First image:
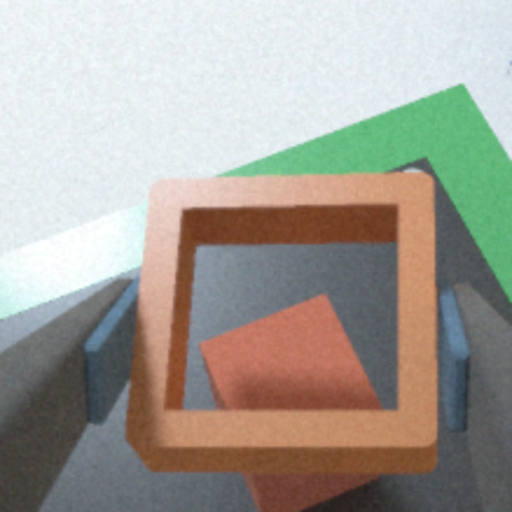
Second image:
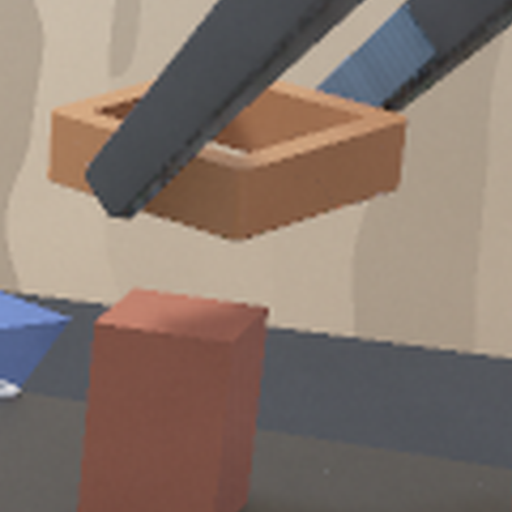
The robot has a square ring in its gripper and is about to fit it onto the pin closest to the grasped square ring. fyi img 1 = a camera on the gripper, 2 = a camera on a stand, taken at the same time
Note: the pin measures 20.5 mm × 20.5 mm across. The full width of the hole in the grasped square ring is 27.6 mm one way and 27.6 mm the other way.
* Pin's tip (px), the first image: x=289, y=375
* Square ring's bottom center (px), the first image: x=293, y=338
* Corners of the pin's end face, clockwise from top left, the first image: x=198, y=343, x=325, y=293, x=382, y=408, x=250, y=463
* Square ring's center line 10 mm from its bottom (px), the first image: x=284, y=305
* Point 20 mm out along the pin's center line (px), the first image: x=282, y=314
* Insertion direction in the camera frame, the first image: [0.05, 0.46, 0.89]
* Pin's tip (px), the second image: x=182, y=314
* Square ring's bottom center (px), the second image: x=222, y=184
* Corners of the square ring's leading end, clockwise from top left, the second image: x=41, y=179, x=208, y=129, x=404, y=188, x=236, y=243
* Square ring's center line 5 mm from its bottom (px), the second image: x=225, y=150
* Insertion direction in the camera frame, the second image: [-0.01, 0.92, 0.38]
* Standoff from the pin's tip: 20.2 mm
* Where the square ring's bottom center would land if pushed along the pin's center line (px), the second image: x=208, y=318
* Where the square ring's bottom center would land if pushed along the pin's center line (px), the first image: x=299, y=397

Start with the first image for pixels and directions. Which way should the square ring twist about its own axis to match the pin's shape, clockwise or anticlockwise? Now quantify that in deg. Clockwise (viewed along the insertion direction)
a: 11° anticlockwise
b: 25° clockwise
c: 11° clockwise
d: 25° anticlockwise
d

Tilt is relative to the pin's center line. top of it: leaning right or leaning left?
left

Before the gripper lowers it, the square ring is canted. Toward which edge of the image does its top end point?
Left

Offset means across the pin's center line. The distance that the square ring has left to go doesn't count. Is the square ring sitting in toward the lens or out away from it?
in

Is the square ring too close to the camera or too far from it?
Too close

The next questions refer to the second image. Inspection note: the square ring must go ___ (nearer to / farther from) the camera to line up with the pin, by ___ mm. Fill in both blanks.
Farther from, 0.9 mm

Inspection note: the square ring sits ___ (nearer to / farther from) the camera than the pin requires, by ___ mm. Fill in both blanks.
Nearer to, 0.9 mm
